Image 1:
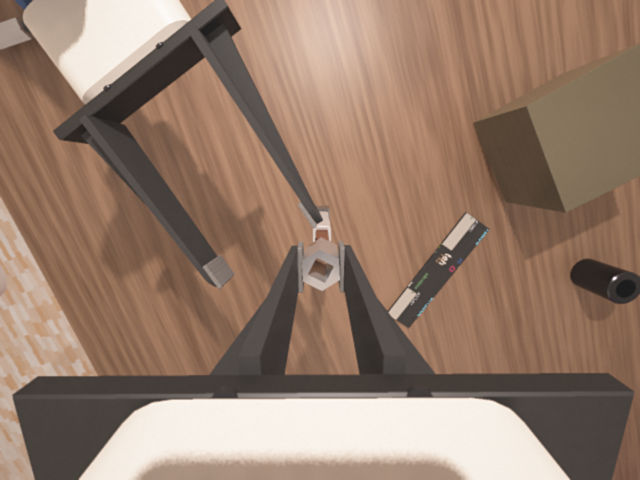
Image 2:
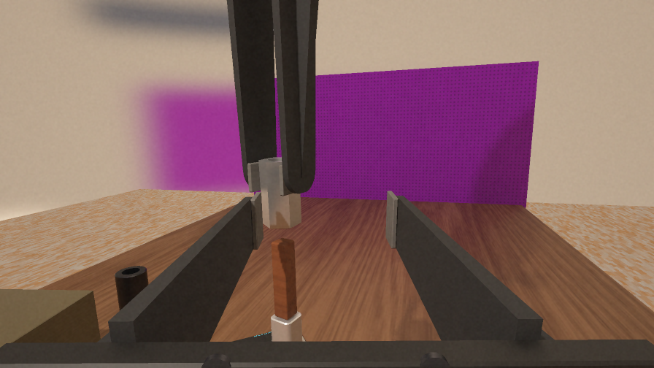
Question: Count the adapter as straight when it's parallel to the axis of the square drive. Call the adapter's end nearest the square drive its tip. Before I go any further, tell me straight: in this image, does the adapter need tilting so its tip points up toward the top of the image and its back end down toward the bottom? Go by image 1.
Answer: Yes
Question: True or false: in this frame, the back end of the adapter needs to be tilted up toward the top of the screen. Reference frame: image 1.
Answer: False
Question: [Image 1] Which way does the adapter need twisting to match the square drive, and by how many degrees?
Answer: Counterclockwise, 27°
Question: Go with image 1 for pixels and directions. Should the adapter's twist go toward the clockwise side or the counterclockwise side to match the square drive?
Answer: counterclockwise
